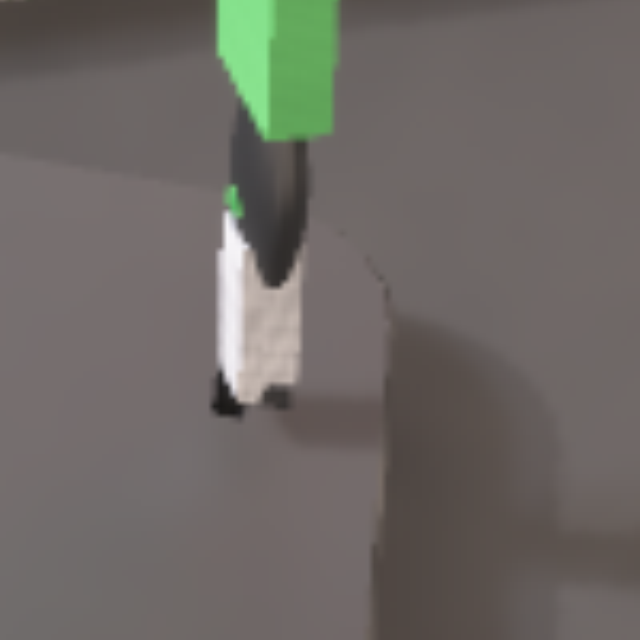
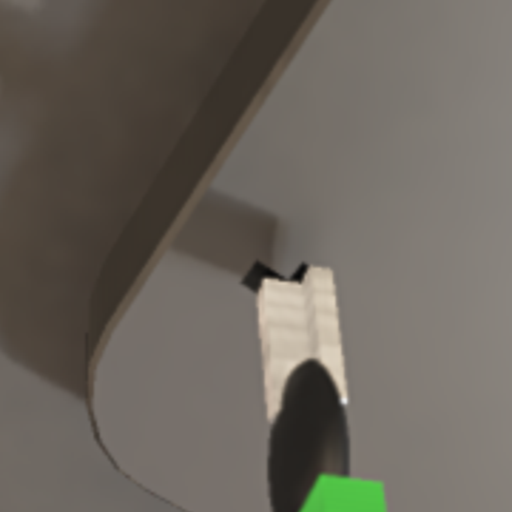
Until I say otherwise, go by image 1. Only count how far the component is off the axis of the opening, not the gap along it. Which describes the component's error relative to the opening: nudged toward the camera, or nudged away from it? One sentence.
It's nudged toward the camera.
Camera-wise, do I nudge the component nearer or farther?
farther
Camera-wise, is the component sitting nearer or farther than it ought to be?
nearer
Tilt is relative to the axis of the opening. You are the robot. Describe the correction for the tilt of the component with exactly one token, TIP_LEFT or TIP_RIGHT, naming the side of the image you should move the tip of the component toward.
TIP_LEFT
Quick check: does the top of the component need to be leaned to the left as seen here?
No.
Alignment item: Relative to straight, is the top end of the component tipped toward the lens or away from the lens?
The top end is tipped 8° away from the lens.
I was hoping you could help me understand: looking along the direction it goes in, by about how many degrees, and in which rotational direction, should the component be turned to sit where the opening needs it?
20° clockwise
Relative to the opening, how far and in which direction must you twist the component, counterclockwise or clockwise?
Twist it 20° clockwise.
